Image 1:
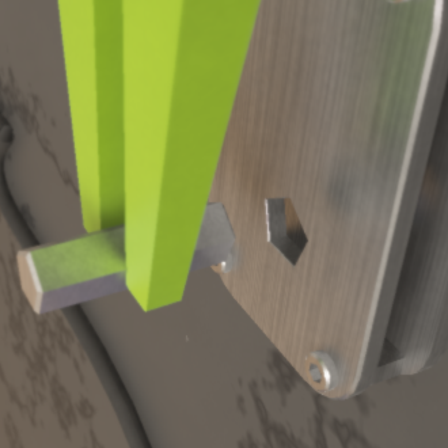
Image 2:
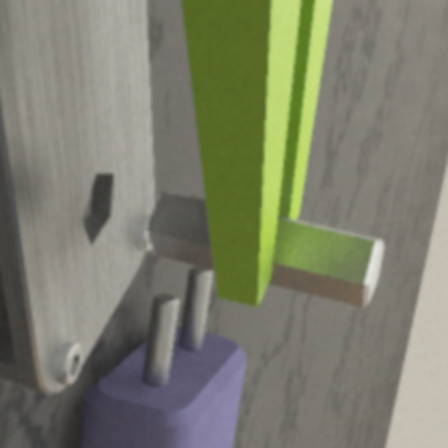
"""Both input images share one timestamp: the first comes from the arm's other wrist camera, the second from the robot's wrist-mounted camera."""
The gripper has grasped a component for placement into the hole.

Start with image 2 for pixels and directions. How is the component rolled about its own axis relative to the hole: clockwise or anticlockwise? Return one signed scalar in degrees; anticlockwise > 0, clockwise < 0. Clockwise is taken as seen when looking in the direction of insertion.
-1.1
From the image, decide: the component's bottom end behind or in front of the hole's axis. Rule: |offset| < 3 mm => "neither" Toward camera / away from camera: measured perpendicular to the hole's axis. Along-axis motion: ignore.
neither
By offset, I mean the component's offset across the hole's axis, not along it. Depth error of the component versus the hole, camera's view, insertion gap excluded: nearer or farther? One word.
nearer
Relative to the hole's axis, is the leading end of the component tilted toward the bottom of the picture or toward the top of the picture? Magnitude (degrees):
1.1 degrees up
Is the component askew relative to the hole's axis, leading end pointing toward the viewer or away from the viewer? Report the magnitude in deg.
1.1 degrees away
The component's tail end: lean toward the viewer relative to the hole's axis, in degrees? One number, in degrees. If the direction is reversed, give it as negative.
1.1
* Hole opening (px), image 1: (284, 229)
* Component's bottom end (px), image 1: (221, 228)
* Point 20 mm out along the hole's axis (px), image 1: (140, 271)
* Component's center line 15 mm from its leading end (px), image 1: (108, 258)
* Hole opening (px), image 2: (99, 206)
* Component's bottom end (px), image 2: (158, 219)
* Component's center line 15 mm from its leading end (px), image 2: (284, 249)
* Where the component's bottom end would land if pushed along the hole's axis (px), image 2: (92, 204)
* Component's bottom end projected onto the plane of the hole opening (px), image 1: (278, 211)
